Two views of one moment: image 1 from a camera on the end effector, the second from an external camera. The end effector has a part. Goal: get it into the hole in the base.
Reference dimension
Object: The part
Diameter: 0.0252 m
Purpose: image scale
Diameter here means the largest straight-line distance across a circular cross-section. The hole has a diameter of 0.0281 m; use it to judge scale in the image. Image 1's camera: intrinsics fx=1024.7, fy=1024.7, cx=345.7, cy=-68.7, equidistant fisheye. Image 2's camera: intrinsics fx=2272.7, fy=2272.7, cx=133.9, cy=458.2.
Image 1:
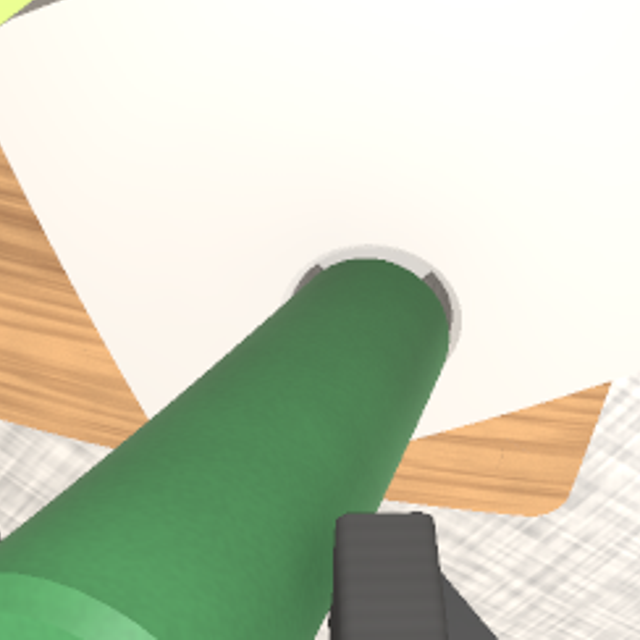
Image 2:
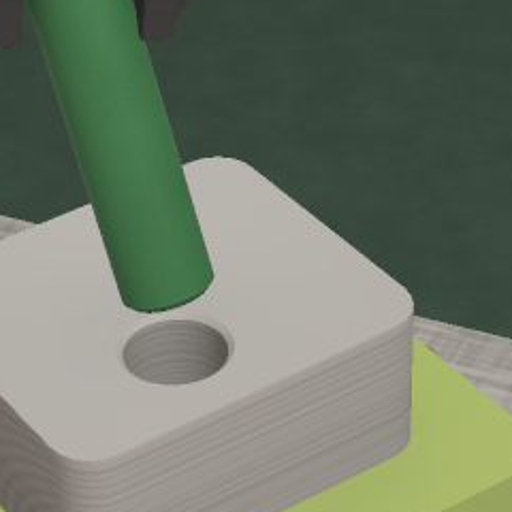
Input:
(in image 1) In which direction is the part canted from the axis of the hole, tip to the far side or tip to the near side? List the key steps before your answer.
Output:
Tip at (371, 331)
50 mm back along its center line: (278, 455)
If it were straight, that would be at (353, 560)
The difference has a component of 81.6 px to the near side
At about 5.97 px/mm, that's 81.6 / 5.97 = 13.7 mm
Its back end leans asin(13.7 / 50) = 16° that way, so its tip points to the far side
=> far side
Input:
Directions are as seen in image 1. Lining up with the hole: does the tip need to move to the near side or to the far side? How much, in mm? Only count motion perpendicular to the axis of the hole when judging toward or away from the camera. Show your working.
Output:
Image 1: tip at (371, 331), hole at (370, 322)
Image 2: tip at (170, 294), hole at (175, 347)
Let g be the gap along the axis, d the offset away from image 1's camera, and s the offset to the right in image 1
s ≈ 0.3 mm
In image 1 it looks 1.4 mm out along the axis: 0.55 g + 0.83 d = 1.4
In image 2 it looks 14.0 mm out along the axis: 0.78 g - 0.62 d + 0.07 s = 14.0
Solving: g = 12.6 mm, d = -6.7 mm
=> 6.7 mm to the far side
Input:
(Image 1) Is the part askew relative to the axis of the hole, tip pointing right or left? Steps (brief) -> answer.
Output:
Tip at (371, 331)
50 mm back along its center line: (278, 455)
If it were straight, that would be at (353, 560)
The difference has a component of 81.5 px left
At about 8.79 px/mm, that's 81.5 / 8.79 = 9.3 mm
Its back end leans asin(9.3 / 50) = 11° that way, so its tip points right
=> right
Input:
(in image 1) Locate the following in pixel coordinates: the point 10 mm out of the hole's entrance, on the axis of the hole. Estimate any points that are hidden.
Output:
(367, 355)
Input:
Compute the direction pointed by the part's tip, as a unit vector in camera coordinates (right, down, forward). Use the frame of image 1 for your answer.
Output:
[0.23, 0.09, 0.97]
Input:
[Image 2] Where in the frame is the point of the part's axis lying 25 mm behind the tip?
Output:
(143, 207)
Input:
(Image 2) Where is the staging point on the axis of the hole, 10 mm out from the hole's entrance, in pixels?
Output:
(173, 317)
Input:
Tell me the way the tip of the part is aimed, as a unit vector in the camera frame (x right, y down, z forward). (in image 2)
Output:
[0.28, 0.86, 0.43]
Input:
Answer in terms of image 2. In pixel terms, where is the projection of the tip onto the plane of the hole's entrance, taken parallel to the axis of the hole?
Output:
(172, 332)
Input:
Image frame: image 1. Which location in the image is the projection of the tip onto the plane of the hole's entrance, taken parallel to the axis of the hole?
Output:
(374, 290)
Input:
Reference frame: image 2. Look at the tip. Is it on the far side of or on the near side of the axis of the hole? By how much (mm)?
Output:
6.7 mm to the far side
